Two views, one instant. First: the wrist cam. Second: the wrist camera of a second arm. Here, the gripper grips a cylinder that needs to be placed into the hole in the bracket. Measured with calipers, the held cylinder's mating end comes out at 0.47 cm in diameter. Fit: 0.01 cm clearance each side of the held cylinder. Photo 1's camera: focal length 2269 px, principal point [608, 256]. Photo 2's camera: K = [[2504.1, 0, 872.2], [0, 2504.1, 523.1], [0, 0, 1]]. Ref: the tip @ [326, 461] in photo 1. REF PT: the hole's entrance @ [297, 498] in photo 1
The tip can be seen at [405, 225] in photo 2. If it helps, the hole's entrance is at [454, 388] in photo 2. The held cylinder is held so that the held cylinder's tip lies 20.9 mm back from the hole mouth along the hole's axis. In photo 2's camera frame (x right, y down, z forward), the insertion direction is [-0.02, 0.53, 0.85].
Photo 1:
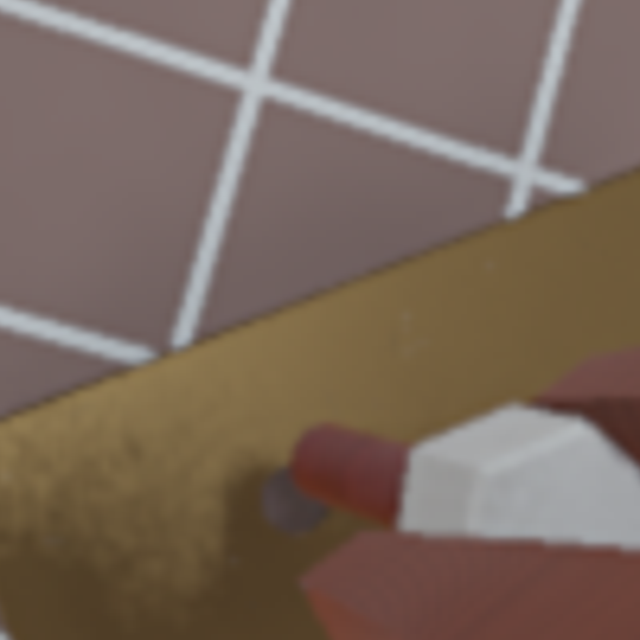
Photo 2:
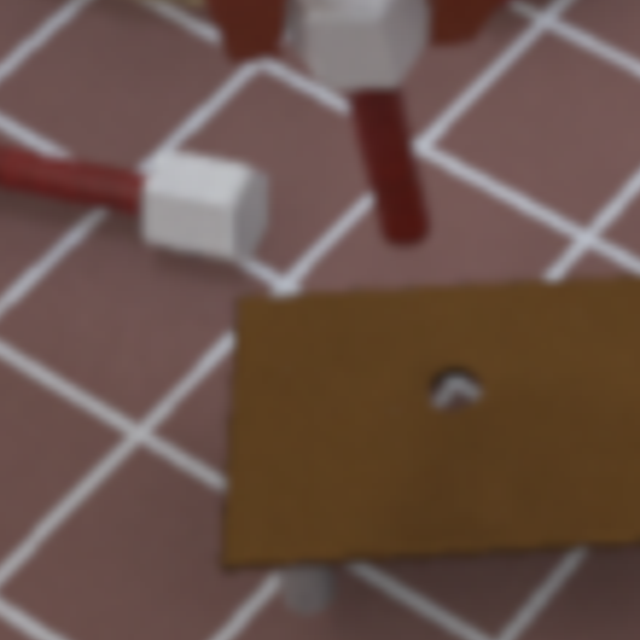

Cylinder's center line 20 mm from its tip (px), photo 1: [437, 498]
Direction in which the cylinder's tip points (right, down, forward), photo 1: [-0.40, -0.01, 0.91]
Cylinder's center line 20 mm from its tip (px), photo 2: [374, 97]
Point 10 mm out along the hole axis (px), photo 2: [441, 325]
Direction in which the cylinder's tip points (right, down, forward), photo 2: [-0.05, 0.41, 0.91]
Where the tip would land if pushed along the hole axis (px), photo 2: [436, 363]
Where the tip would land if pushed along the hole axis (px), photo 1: [257, 467]
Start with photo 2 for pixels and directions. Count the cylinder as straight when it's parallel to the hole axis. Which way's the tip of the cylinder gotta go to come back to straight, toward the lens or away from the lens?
Toward
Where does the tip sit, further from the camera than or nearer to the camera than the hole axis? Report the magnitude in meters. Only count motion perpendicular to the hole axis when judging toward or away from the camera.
0.0033 m further
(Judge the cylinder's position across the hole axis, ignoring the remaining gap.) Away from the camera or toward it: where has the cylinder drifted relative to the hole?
Away from it
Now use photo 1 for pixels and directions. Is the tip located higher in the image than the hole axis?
Yes
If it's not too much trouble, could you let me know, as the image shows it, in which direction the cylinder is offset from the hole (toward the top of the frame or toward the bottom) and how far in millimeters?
Toward the top of the frame, 2.1 mm
